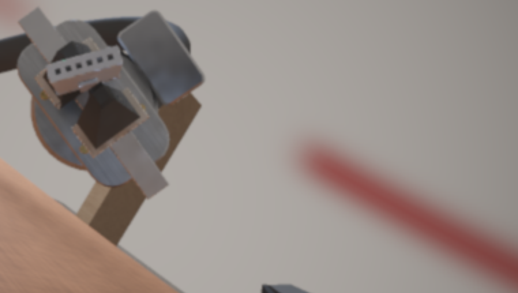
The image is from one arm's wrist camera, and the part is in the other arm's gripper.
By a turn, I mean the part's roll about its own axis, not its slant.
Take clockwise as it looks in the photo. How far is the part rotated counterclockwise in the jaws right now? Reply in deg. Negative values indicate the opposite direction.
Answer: -21
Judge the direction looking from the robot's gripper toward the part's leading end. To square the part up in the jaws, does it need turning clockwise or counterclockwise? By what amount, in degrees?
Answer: Clockwise, 21°
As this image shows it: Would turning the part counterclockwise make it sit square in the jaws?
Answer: Yes
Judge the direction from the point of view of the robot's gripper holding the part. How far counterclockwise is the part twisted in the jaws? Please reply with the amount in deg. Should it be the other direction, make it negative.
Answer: 21
